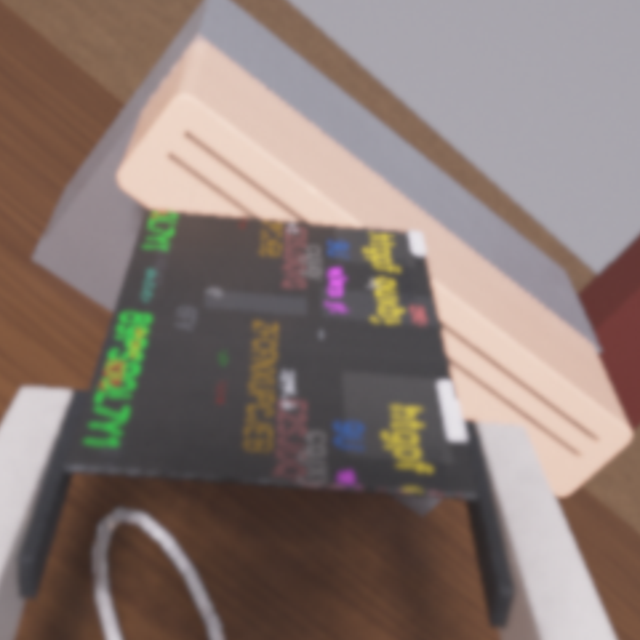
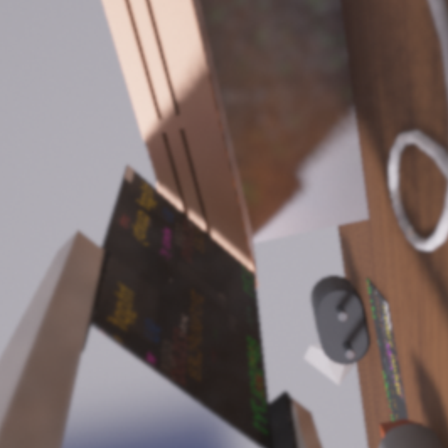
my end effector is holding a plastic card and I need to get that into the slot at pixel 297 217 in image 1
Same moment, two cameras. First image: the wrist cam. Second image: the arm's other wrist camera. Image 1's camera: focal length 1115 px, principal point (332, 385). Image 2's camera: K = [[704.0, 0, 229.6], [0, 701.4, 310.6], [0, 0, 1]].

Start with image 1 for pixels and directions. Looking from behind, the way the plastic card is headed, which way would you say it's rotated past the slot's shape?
Counterclockwise.
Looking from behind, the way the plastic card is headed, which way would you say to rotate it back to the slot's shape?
Clockwise.
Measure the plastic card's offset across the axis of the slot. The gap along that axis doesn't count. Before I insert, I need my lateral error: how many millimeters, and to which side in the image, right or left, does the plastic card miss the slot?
2.5 mm, left
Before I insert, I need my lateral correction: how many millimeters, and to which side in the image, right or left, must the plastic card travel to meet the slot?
2.5 mm, right
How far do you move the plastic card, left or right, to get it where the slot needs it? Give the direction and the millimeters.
2.5 mm right
